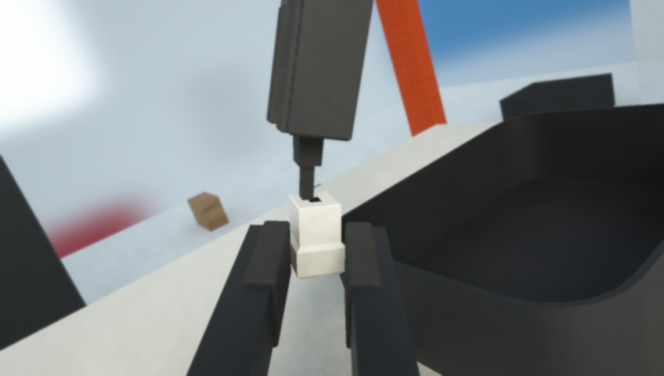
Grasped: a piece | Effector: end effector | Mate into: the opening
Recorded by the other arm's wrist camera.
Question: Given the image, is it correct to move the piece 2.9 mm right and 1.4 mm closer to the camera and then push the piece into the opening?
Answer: Not yet. Tilt the piece's back end 3° left, pivoting on its tip. Then make that move, and push it straight in.
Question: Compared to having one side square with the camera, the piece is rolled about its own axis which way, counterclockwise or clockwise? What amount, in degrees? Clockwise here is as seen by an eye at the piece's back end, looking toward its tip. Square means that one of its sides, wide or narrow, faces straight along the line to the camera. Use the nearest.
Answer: Can't tell exactly from this view: somewhere between 12° clockwise and 18° counterclockwise. A closer look or another angle would help.
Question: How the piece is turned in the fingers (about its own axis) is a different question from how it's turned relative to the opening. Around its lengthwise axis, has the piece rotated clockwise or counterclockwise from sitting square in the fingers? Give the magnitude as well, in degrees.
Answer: Unclear from this view: probably between 23° clockwise and 7° counterclockwise. I'd look again from closer, or from another side.
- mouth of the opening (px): (314, 199)
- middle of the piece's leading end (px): (306, 197)
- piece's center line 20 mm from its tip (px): (307, 143)
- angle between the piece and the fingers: 6°
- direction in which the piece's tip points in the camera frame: [-0.05, 0.96, 0.28]
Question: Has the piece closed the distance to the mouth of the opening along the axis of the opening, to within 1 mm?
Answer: yes
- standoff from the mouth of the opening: 0.3 mm
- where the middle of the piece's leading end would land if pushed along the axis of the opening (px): (306, 198)
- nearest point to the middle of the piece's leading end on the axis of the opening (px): (314, 198)
